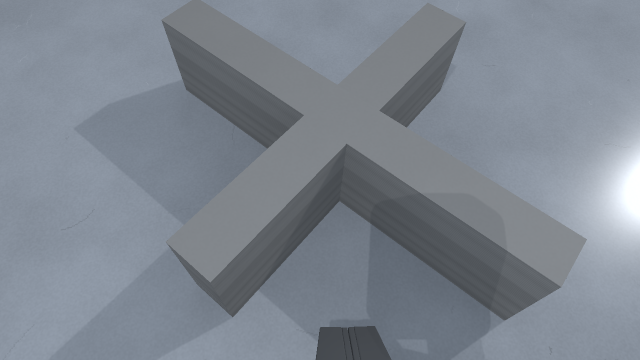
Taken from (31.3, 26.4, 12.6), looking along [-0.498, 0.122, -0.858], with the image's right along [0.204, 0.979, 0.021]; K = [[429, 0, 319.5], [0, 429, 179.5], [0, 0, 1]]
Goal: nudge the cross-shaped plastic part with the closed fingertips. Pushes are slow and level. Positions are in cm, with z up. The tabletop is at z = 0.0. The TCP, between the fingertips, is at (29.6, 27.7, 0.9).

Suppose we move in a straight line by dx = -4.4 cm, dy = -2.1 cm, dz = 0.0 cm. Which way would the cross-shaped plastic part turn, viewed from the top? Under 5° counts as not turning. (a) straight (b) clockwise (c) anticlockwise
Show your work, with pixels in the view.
The push goes from (347, 350) to (246, 215).
In the view, it goes mostly up.
The center of mass is at (338, 146). Projected to the push's height, it's at (337, 159).
The push's line passes left of the center of mass.
Pushing up, left of the center of mass, turns it clockwise.
Answer: b
